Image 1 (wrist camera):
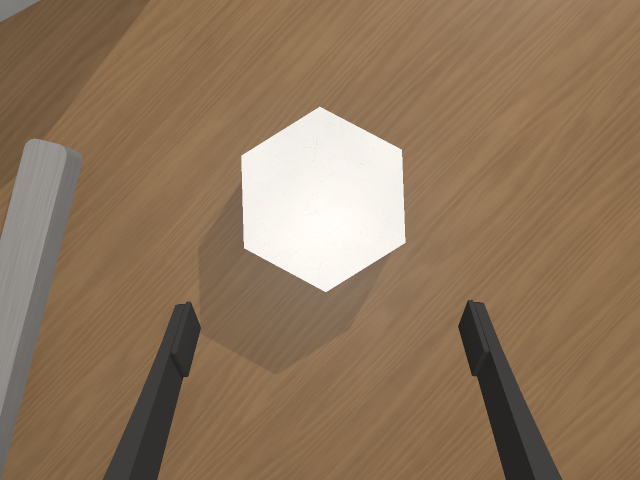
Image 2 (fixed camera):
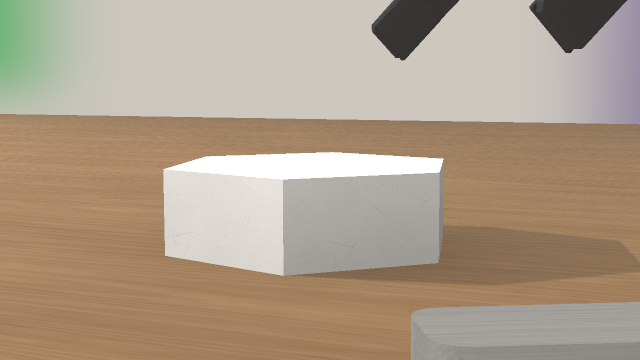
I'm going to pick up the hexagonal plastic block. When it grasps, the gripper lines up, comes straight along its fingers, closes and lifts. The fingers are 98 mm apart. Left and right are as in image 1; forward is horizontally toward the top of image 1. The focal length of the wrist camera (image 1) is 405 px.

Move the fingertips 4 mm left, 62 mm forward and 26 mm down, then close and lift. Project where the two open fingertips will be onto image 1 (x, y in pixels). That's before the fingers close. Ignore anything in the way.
(208, 163) and (432, 160)

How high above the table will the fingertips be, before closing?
34 mm

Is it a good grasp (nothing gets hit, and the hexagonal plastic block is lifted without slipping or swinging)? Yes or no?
No

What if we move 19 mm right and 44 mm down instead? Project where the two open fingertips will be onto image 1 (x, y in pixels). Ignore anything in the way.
(265, 299) and (470, 298)

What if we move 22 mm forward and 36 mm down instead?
(221, 254) and (436, 252)

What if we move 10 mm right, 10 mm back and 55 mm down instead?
(250, 316) and (445, 315)

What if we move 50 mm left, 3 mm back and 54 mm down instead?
(133, 302) and (327, 301)

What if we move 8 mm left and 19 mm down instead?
(192, 306) and (427, 305)

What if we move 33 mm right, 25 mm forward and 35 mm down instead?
(293, 247) and (509, 245)

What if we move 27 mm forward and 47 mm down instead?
(227, 244) and (429, 242)
